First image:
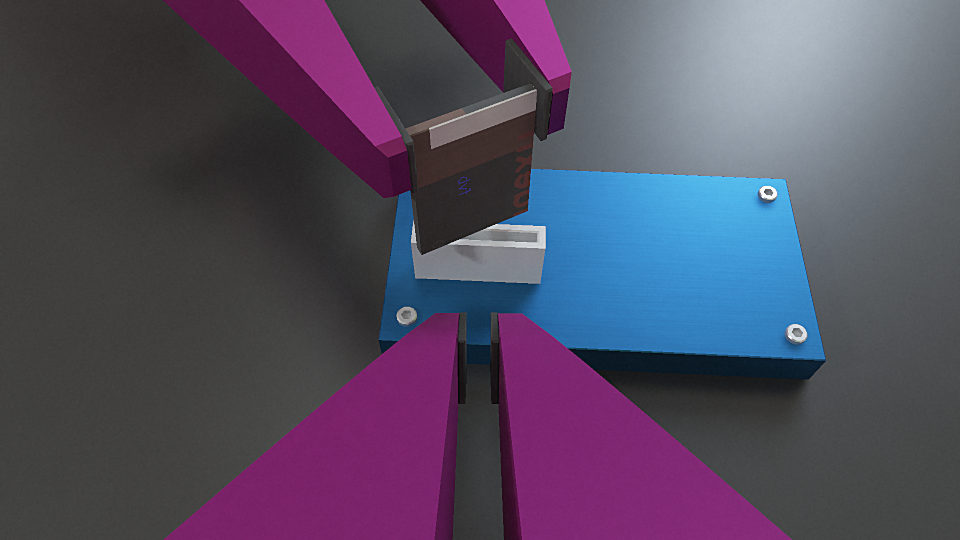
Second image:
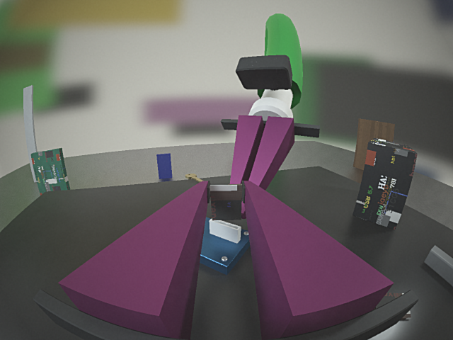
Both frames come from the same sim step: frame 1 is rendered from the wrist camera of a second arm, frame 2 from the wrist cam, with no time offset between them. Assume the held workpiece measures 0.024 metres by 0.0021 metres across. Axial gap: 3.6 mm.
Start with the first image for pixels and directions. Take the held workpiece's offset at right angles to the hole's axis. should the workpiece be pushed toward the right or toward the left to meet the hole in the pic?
toward the right

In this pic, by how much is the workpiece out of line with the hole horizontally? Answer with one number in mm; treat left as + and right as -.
+1.1 mm

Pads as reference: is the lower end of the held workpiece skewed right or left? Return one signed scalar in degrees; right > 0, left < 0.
-1

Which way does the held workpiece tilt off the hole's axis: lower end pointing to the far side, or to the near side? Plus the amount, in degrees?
Near side, 3 deg

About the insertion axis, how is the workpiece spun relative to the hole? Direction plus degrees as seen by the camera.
CCW 31°

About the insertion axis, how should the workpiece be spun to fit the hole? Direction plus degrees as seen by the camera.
CW 31°

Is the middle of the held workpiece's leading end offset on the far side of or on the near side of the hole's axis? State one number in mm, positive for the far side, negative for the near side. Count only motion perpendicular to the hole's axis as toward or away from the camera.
-1.4
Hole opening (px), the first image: (478, 234)
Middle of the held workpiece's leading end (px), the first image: (473, 229)
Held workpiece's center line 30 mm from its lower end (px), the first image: (471, 117)
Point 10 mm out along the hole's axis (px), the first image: (478, 204)
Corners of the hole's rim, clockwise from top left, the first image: (420, 227), (537, 232), (537, 241), (419, 236)
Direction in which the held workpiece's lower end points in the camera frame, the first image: [0.00, 0.58, 0.81]
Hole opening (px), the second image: (224, 223)
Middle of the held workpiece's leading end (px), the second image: (226, 219)
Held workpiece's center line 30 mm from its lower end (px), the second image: (226, 187)
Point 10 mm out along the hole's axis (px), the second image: (224, 213)
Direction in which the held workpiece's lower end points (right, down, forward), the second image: [0.02, 0.94, 0.35]
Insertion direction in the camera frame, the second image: [0.00, 0.95, 0.30]
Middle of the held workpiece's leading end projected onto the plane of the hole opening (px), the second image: (226, 223)
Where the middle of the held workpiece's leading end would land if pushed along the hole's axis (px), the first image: (473, 239)
